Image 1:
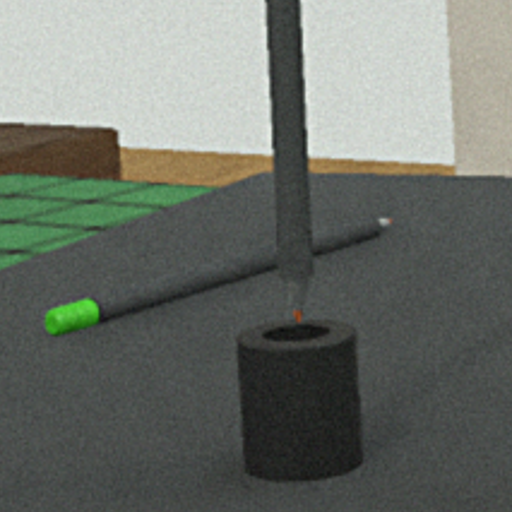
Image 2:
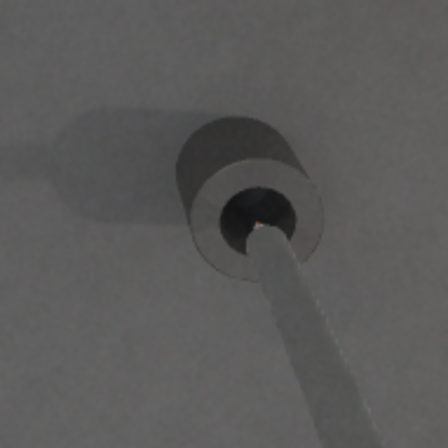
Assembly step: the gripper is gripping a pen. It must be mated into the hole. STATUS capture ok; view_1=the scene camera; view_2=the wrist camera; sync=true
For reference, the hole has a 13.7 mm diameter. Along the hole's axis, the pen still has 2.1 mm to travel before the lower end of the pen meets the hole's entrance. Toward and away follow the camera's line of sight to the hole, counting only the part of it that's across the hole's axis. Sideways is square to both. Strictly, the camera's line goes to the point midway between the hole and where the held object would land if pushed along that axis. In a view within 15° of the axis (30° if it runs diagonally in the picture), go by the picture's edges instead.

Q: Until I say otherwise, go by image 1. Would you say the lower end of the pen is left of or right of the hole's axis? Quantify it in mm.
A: 0.6 mm right
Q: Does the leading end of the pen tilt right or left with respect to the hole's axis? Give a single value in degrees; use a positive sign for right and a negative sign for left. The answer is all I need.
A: -0.7
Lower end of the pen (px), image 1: (298, 321)
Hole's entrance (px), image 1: (295, 333)
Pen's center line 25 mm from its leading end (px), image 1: (292, 198)
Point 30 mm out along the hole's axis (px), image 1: (286, 184)
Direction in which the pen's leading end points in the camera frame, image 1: [0.05, 1.00, 0.09]
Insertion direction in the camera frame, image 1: [0.06, 1.00, 0.07]
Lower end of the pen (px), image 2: (257, 224)
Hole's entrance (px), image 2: (258, 222)
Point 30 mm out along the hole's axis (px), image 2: (289, 297)
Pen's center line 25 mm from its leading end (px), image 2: (284, 283)
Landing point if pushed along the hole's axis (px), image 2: (255, 219)
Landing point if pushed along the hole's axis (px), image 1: (299, 332)
